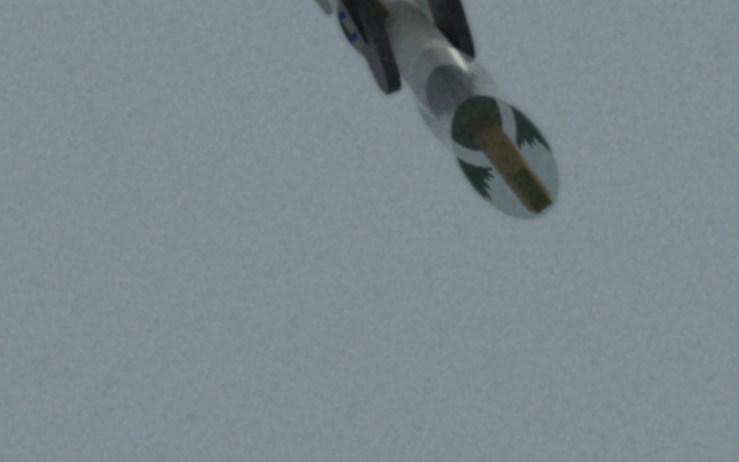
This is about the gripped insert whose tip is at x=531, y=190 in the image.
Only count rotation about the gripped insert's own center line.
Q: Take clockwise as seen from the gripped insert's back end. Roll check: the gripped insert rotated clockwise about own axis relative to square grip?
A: Yes

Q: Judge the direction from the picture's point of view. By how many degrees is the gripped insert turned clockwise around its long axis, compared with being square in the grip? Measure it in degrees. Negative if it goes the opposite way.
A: -19

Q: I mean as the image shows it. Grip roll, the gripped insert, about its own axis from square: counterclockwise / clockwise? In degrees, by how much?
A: Counterclockwise, 19 degrees
